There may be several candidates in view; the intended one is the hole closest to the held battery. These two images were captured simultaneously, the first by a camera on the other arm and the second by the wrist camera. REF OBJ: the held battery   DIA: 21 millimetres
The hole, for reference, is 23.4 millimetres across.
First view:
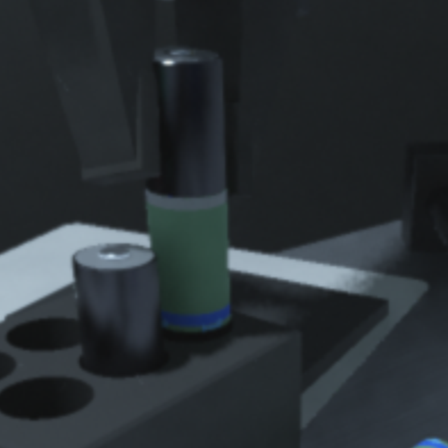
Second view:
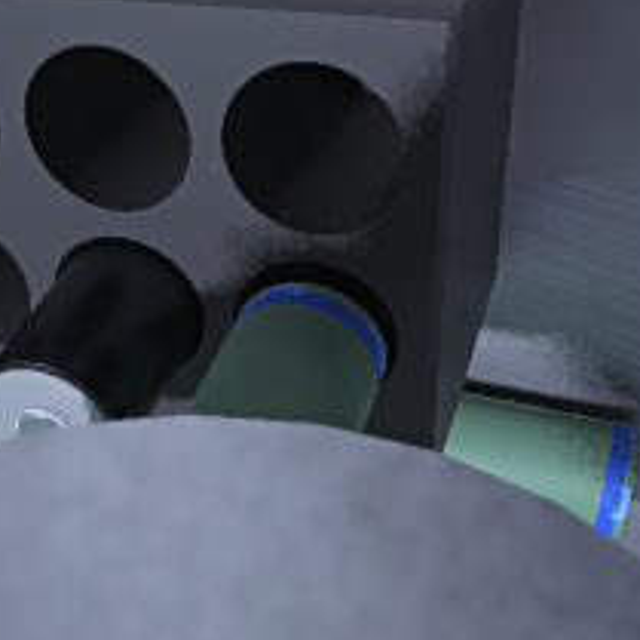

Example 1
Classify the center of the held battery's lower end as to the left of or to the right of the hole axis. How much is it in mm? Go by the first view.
right, 0.4 mm

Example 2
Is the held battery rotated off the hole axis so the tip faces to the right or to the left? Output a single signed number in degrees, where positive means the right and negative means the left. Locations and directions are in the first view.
0
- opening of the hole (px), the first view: (192, 326)
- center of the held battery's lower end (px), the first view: (193, 318)
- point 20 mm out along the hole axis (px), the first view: (188, 258)
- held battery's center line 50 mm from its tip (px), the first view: (183, 137)
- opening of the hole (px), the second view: (313, 334)
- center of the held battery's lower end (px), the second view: (310, 347)
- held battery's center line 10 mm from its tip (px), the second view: (289, 392)
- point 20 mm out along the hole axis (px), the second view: (271, 426)
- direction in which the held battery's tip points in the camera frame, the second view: [0.33, -0.61, 0.72]
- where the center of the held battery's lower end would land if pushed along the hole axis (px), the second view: (314, 337)
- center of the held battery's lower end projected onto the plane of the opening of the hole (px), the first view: (193, 326)
